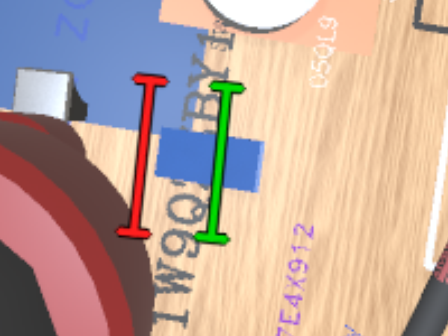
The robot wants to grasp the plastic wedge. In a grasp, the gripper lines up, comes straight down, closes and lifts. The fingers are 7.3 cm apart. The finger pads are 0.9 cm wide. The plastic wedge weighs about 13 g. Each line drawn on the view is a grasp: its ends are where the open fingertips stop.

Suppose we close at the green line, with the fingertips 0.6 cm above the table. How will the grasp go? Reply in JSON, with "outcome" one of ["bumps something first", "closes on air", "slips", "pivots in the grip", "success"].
{"outcome": "success"}
